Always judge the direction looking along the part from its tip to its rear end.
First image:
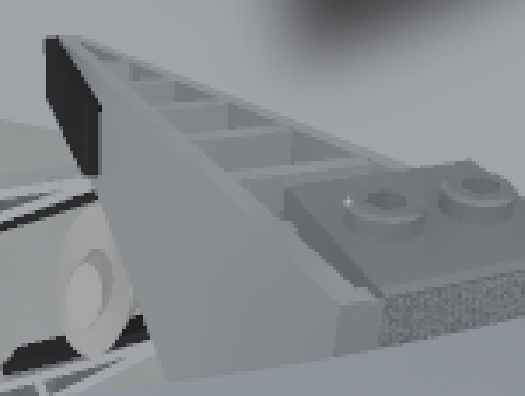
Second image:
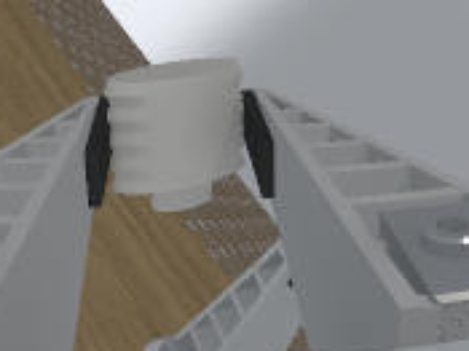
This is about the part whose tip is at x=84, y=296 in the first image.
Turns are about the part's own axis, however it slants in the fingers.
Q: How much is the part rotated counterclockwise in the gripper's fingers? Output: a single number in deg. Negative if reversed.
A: -27

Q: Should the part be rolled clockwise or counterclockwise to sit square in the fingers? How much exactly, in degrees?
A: 27° counterclockwise
